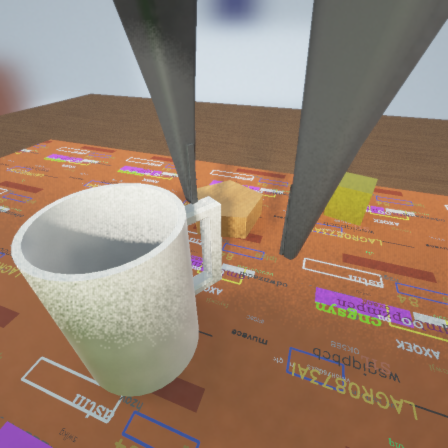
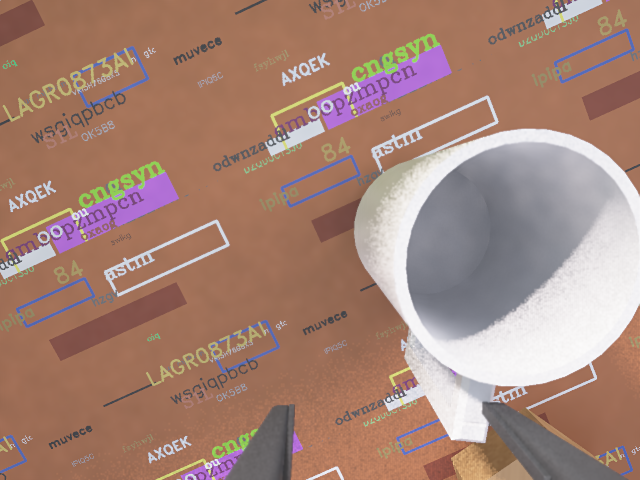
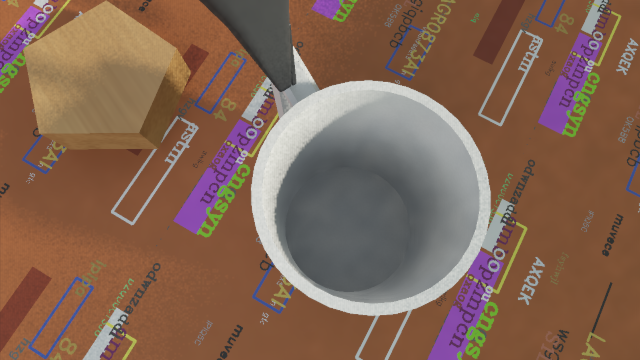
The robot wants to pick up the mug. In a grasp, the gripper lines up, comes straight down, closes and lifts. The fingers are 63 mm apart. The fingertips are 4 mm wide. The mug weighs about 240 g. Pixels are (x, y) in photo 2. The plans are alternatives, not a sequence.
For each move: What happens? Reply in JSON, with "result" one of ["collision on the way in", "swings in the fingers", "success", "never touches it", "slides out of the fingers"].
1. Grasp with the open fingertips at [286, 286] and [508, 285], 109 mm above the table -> {"result": "never touches it"}
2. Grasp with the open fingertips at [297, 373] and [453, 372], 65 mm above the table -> {"result": "collision on the way in"}
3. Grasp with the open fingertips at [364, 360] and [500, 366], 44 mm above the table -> {"result": "success"}
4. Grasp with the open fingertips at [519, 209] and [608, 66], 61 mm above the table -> {"result": "success"}
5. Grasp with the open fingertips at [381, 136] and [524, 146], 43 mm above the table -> {"result": "slides out of the fingers"}
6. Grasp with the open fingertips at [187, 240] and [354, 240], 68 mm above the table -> {"result": "collision on the way in"}
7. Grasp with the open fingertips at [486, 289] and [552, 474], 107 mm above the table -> {"result": "never touches it"}
